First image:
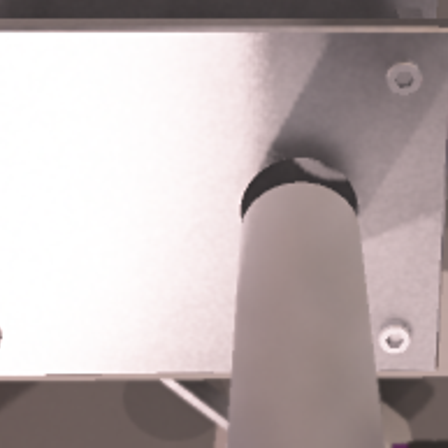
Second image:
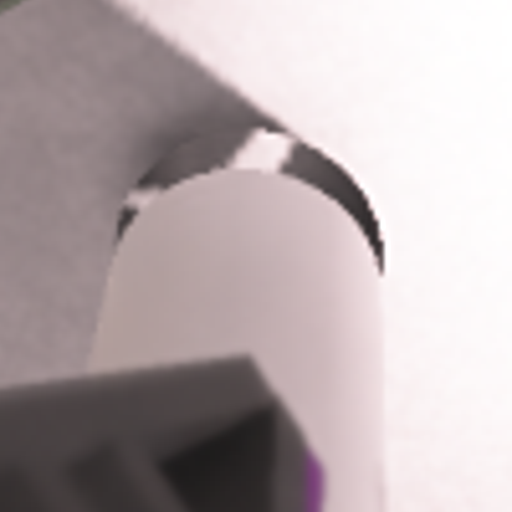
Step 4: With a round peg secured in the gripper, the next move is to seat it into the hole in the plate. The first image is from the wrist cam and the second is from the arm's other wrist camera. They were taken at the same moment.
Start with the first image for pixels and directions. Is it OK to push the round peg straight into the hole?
Yes. It's lined up and straight, so guide it straight in.
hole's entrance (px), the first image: [299, 210]
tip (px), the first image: [300, 236]
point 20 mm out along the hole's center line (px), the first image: [302, 321]
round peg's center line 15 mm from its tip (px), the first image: [302, 322]
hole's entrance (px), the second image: [249, 259]
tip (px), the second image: [245, 299]
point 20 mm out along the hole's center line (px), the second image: [232, 433]
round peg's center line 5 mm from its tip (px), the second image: [241, 340]
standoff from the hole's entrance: 5.1 mm
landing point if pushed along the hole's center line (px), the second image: [249, 259]
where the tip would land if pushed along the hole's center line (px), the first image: [299, 211]
